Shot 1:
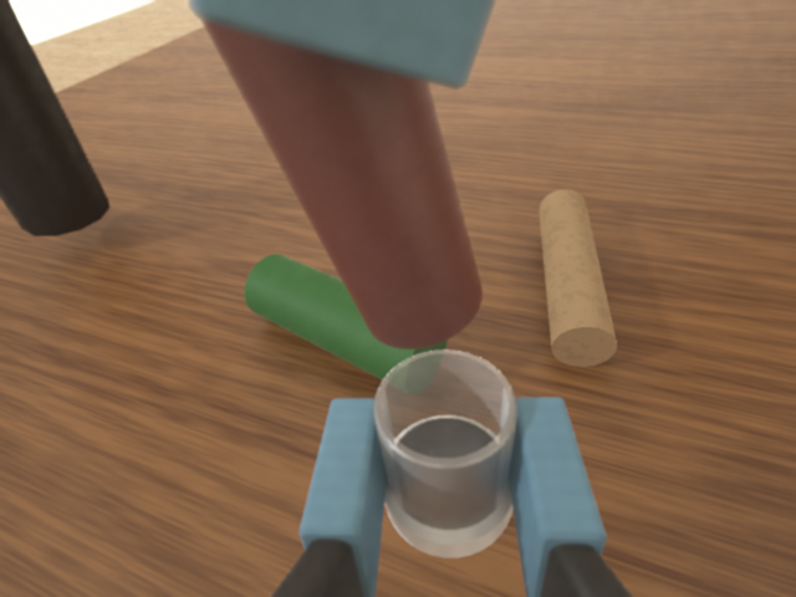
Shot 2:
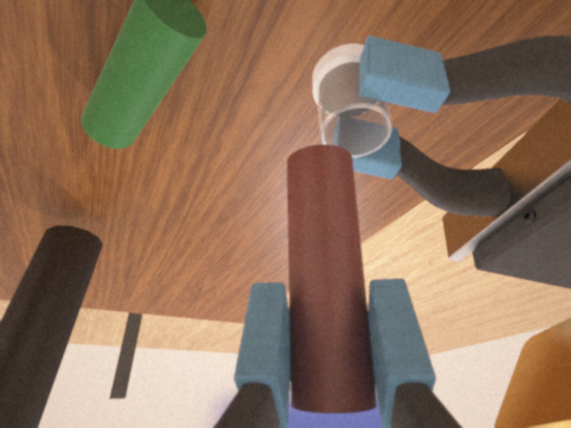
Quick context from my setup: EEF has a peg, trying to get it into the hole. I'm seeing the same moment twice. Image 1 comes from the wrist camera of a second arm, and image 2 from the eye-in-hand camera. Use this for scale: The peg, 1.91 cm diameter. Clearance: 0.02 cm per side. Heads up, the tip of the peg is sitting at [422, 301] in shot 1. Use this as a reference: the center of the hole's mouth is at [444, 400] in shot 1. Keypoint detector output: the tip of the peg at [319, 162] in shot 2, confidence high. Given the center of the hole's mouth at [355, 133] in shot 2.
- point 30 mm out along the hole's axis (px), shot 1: [437, 239]
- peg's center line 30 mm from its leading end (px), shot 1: [352, 124]
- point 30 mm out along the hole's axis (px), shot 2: [367, 215]
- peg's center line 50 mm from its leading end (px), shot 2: [330, 348]
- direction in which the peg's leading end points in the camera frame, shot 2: [-0.02, -0.93, 0.36]
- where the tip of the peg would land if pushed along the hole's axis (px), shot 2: [318, 136]
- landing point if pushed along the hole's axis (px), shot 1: [425, 347]
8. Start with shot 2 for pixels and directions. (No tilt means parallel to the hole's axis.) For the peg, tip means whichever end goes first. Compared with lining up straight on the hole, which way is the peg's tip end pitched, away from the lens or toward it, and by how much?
Toward the lens, 13°
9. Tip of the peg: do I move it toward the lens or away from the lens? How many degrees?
Away from the lens, 13°
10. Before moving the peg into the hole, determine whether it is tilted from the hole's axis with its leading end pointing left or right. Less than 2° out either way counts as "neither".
neither
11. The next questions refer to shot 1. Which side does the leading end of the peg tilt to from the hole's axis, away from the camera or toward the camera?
away
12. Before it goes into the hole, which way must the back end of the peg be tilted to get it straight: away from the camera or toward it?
The back end must be tilted 3° away from the camera.
